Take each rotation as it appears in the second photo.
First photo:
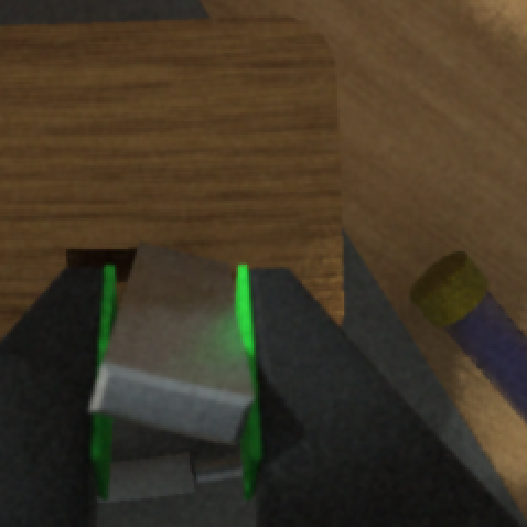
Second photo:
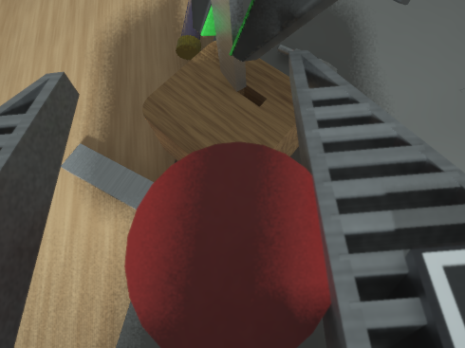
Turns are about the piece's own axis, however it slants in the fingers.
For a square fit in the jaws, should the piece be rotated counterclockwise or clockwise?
Counterclockwise
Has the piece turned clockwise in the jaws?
Yes
